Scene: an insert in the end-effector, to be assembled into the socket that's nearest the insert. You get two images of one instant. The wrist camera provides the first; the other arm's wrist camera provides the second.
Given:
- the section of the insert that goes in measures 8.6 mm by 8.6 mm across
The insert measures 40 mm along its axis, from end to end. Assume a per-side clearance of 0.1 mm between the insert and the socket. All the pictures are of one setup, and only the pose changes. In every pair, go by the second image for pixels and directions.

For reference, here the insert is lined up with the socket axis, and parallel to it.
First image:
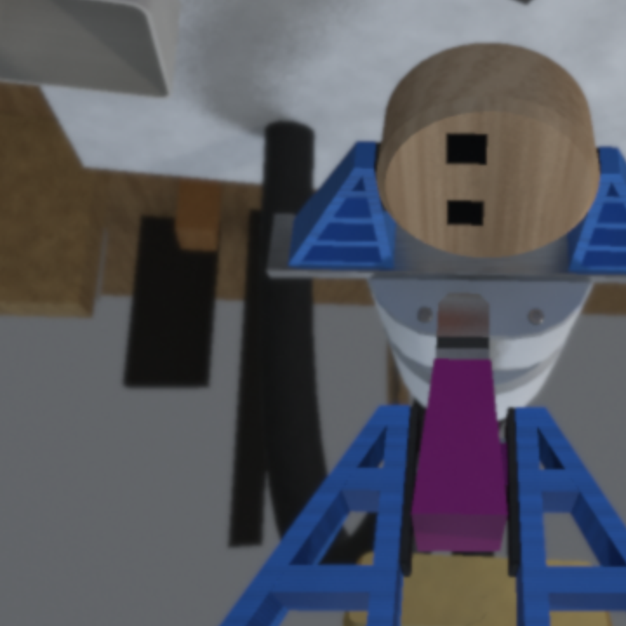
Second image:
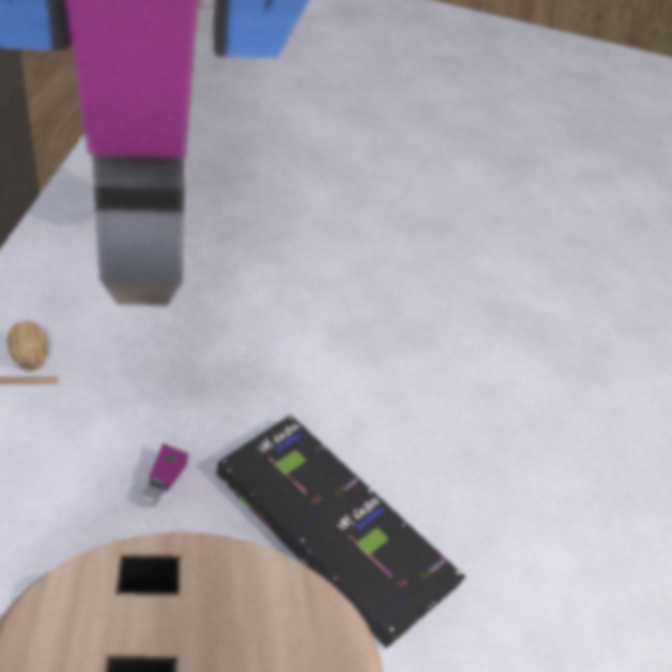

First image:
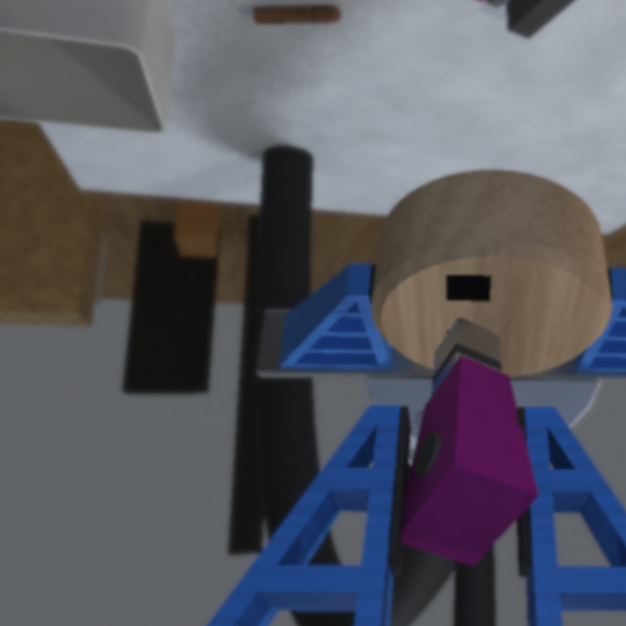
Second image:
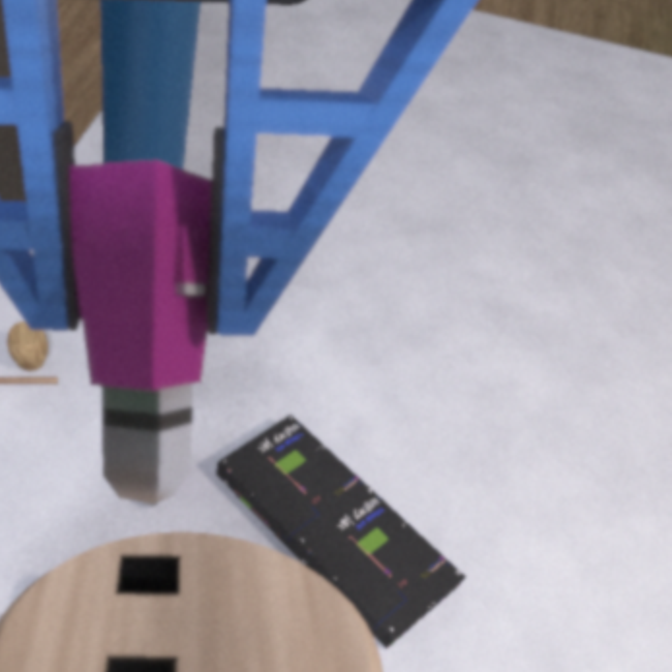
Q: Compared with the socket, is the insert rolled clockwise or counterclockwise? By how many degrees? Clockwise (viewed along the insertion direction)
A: 28.0° clockwise
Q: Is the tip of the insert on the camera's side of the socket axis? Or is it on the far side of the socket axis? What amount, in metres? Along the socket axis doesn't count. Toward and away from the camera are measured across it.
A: 0.002 m to the far side
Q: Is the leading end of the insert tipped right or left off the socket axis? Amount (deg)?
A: 1.2° left

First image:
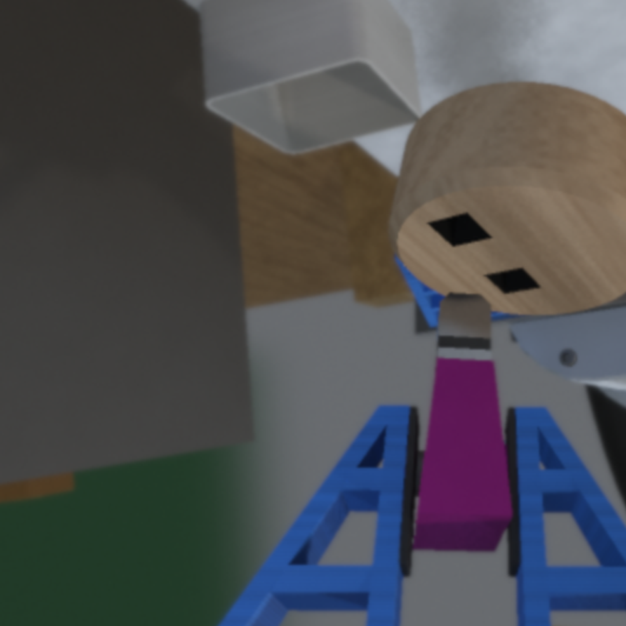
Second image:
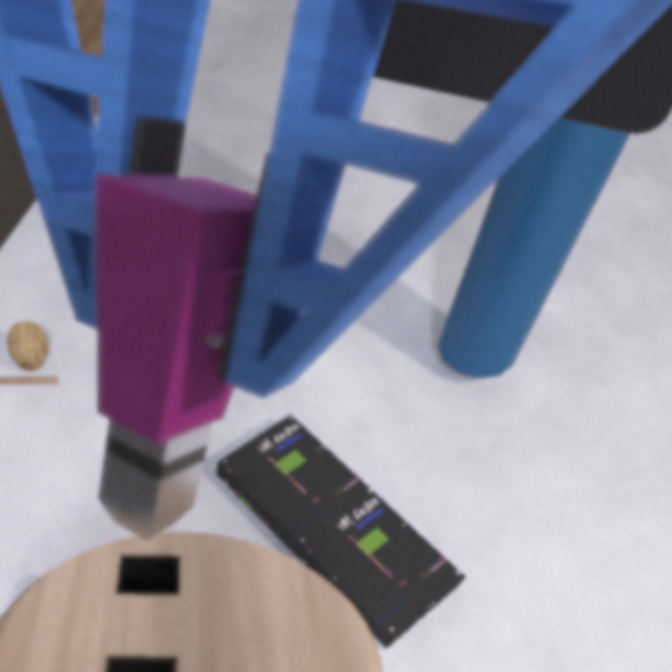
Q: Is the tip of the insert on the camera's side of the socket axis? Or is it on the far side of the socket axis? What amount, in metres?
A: 0.005 m to the camera's side
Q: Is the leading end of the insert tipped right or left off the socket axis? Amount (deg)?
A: 9.7° left

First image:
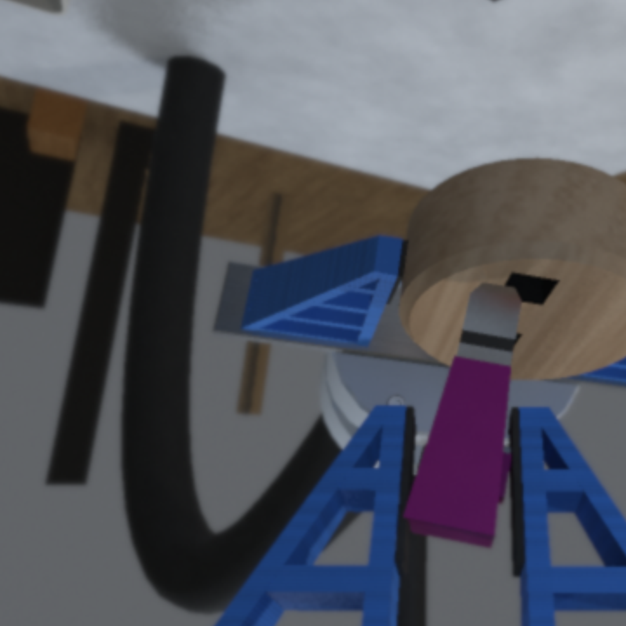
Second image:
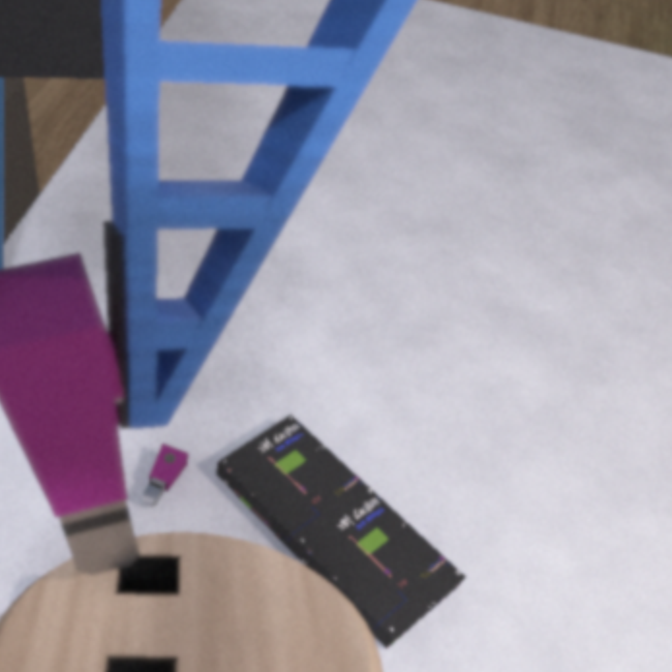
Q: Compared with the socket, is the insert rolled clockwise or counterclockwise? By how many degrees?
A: 14.0° counterclockwise
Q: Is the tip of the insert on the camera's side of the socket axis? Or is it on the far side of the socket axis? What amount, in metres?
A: 0.002 m to the far side
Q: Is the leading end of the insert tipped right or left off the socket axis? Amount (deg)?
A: 8.6° right

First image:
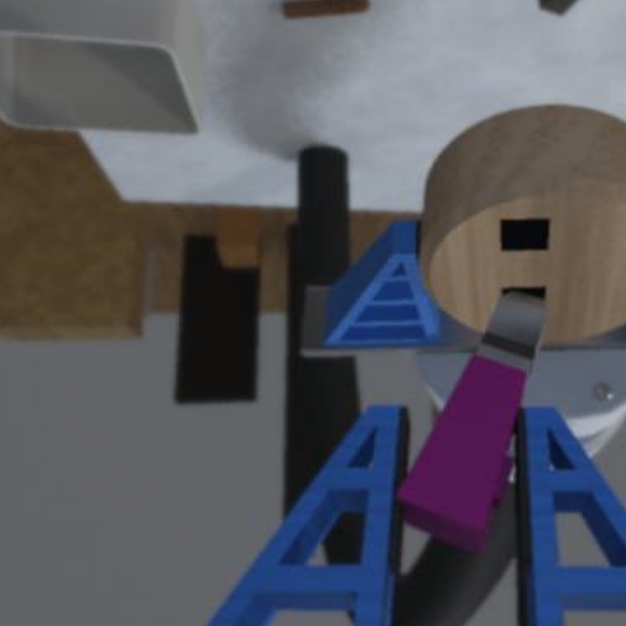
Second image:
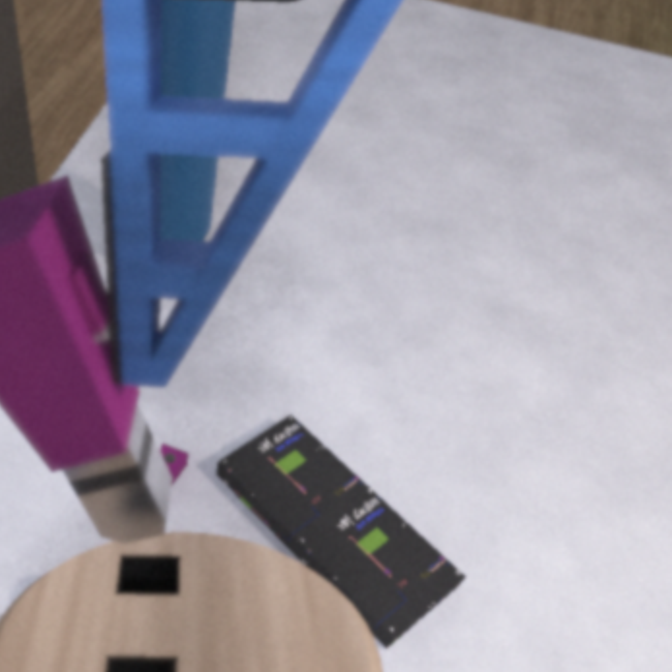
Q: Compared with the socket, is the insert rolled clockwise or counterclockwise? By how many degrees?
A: 4.2° clockwise
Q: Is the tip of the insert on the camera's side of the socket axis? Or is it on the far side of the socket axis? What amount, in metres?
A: 0.004 m to the camera's side
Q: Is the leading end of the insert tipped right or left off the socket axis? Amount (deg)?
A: 20.9° right

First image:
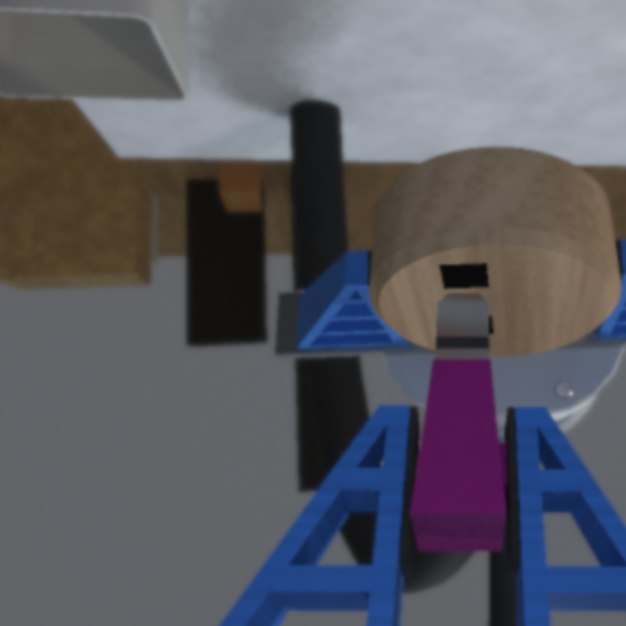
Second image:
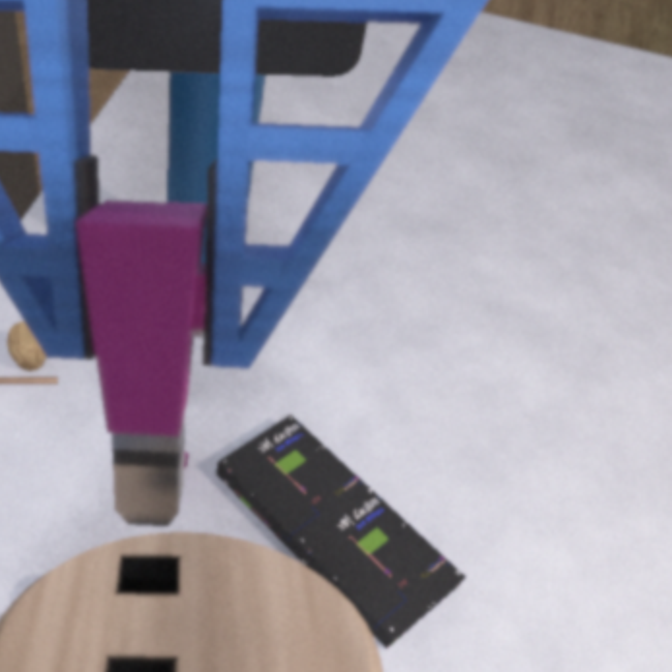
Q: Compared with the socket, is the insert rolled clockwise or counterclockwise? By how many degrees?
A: 4.1° clockwise
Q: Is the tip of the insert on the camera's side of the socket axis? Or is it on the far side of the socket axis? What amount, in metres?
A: 0.004 m to the far side
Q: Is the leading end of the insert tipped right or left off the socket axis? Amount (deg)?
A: 0.3° left
